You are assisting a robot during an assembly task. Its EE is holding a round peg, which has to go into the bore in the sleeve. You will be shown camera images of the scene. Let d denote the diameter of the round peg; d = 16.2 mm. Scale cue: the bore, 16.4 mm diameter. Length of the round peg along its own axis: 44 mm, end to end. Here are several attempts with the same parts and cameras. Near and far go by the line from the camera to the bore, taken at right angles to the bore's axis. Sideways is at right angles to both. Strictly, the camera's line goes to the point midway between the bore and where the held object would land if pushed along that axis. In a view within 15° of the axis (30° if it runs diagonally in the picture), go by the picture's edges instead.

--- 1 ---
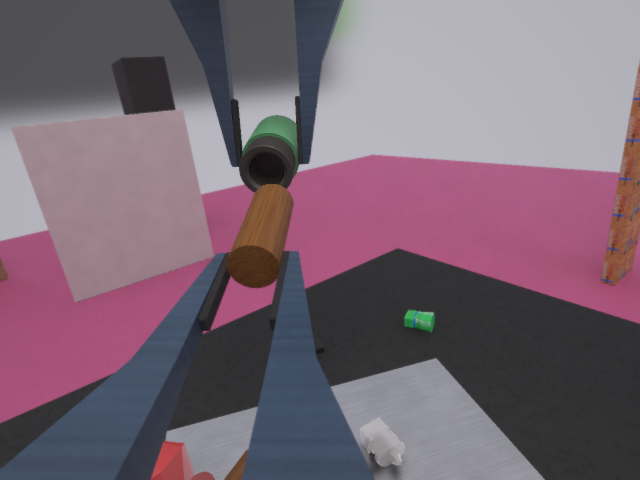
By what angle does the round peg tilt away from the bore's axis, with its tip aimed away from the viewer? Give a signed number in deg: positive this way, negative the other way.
0
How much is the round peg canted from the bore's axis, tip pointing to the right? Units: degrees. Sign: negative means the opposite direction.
0

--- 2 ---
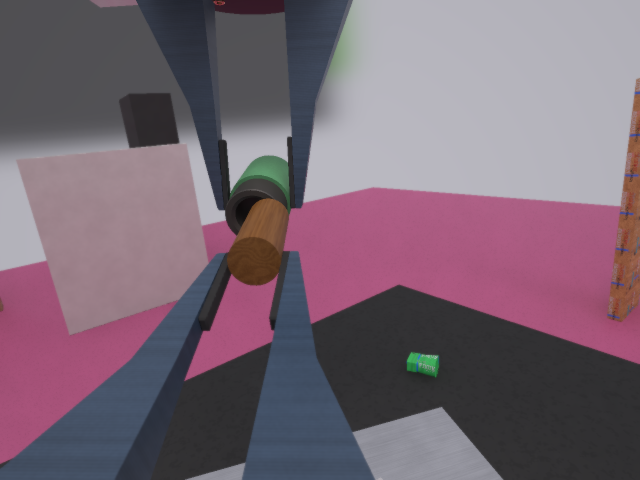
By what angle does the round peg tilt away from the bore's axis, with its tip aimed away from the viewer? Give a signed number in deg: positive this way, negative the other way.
+8
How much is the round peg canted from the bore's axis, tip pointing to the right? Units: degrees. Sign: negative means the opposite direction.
0
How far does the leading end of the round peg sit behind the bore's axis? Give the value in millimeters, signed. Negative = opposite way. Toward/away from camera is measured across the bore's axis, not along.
-3.4

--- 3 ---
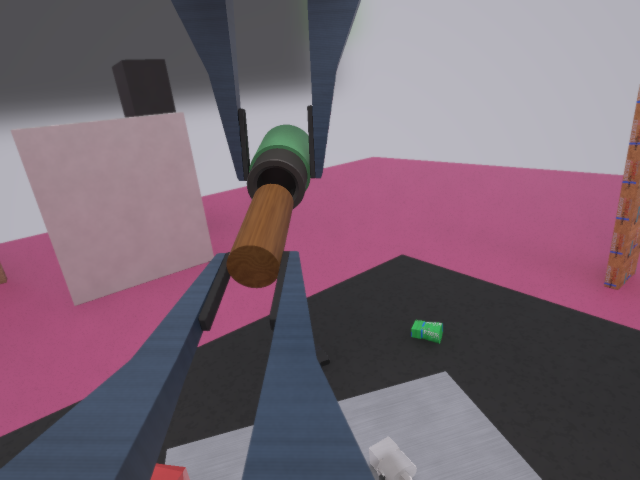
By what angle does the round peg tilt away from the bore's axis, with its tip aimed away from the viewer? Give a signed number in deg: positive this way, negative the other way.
0
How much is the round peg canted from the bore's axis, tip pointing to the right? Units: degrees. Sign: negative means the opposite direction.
0
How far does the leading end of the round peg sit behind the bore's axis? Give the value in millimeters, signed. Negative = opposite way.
+2.0

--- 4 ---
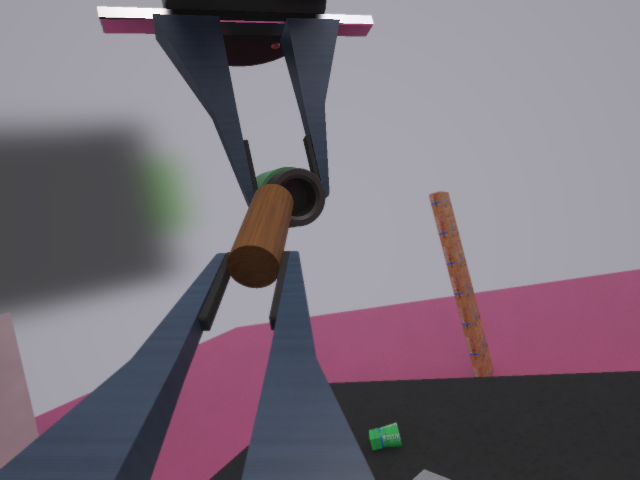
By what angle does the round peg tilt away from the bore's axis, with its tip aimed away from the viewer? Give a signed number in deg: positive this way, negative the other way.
+23
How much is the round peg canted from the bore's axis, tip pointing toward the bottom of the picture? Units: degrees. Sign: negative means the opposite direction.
-27
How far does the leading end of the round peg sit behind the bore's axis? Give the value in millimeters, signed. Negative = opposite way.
-12.2

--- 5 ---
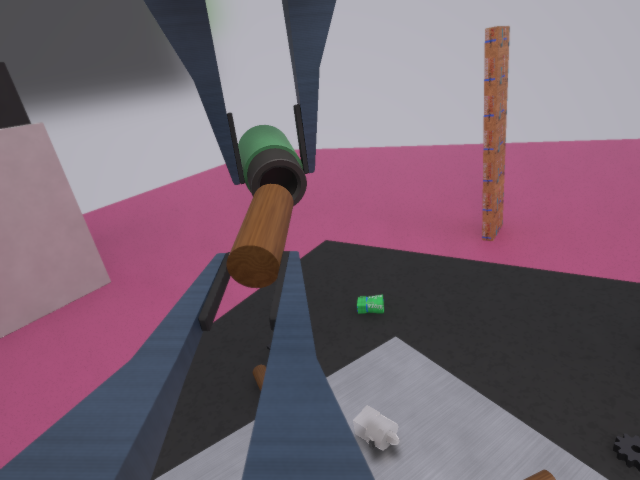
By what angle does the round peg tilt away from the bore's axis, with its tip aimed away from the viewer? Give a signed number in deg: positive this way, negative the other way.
+6
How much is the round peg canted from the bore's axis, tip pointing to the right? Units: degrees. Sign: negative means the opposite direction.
+17

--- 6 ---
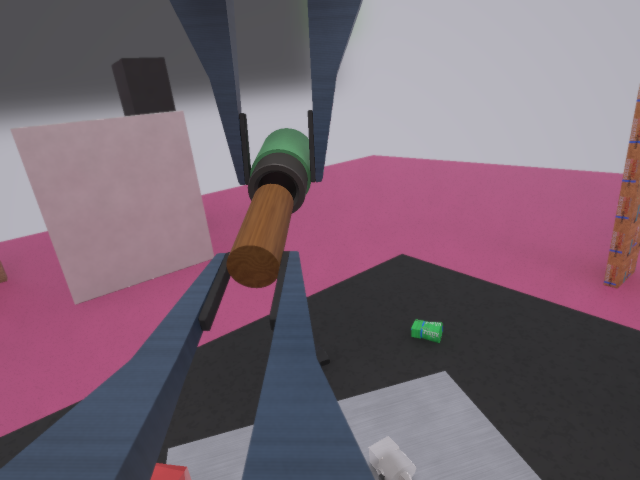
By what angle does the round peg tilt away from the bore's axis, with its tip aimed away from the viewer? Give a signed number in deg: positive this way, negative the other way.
0
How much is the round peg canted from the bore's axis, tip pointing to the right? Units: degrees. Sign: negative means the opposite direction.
0
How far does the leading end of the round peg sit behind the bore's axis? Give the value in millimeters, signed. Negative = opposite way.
0.0

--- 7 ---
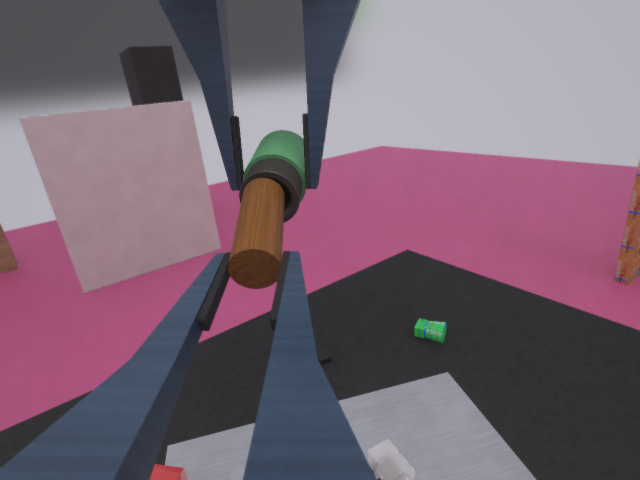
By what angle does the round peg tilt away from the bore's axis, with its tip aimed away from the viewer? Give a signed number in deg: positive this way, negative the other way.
-1
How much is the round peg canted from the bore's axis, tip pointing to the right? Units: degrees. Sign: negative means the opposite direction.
-7
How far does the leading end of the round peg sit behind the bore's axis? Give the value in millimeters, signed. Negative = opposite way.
-1.8

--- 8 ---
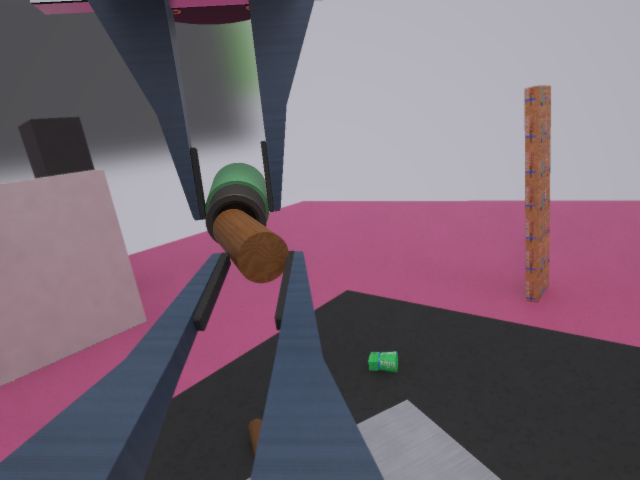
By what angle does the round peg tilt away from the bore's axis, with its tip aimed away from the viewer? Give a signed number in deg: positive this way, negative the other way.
+13
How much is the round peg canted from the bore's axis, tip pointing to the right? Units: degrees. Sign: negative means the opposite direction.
-13
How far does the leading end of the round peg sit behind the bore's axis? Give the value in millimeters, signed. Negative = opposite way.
+1.6
